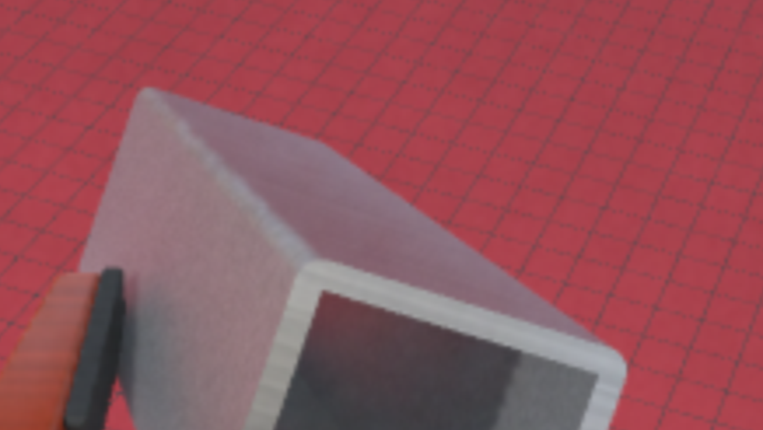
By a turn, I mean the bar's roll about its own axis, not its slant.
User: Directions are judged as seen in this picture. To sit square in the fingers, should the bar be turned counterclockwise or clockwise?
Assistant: Counterclockwise

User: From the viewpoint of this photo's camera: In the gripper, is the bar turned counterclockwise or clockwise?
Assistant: Clockwise

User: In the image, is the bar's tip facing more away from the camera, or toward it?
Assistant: Away

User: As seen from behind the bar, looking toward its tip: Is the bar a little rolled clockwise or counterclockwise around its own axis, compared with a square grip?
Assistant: Clockwise
